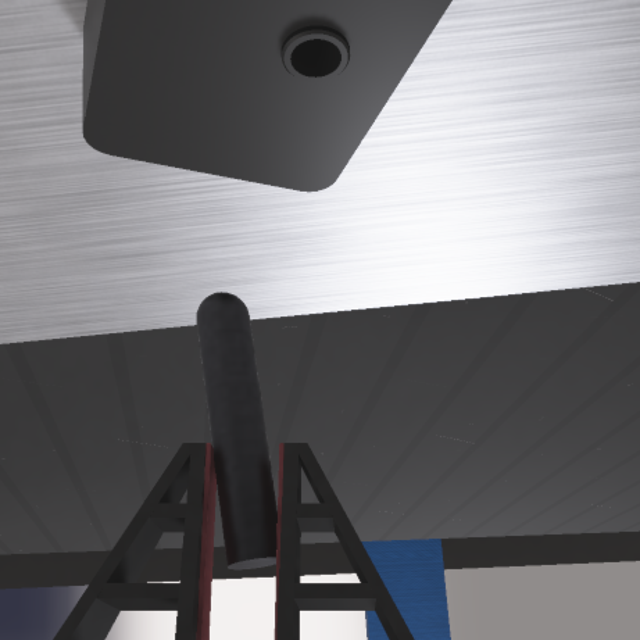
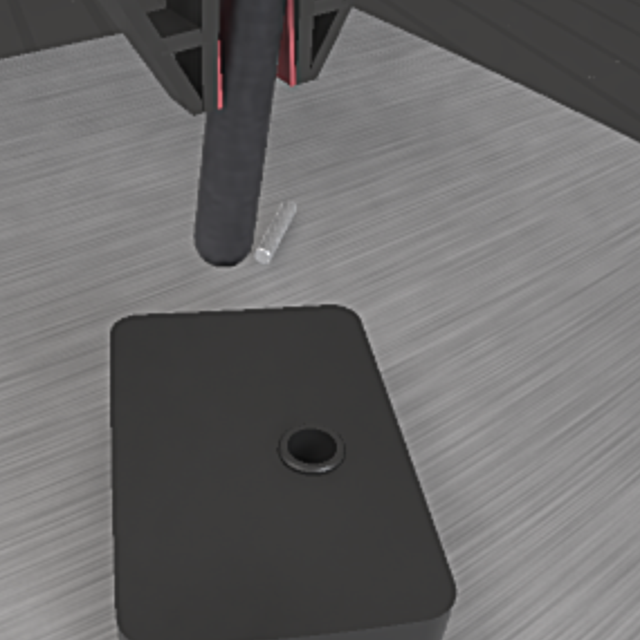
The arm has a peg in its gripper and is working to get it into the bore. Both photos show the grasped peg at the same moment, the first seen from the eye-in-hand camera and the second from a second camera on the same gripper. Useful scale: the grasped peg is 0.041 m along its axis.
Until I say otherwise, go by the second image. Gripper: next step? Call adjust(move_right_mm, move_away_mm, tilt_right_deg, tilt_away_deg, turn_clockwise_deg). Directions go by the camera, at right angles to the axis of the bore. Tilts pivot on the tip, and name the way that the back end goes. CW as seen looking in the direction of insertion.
adjust(15.2, 8.1, -5, -2, 0)
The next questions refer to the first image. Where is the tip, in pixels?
[220, 295]
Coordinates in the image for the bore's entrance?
[316, 58]
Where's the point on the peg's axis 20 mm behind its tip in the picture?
[236, 420]
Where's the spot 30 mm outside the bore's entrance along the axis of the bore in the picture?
[328, 219]
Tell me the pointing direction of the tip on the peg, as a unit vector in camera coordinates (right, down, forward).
[-0.16, -0.96, 0.22]
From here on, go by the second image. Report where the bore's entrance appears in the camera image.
[312, 446]
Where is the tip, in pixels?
[220, 262]
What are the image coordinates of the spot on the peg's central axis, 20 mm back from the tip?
[236, 129]
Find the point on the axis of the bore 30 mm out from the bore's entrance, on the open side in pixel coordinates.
[326, 307]
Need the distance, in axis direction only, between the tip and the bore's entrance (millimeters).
42.9
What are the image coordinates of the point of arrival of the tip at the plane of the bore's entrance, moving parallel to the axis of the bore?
[217, 475]
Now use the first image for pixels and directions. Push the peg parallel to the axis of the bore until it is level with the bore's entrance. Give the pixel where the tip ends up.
[210, 56]
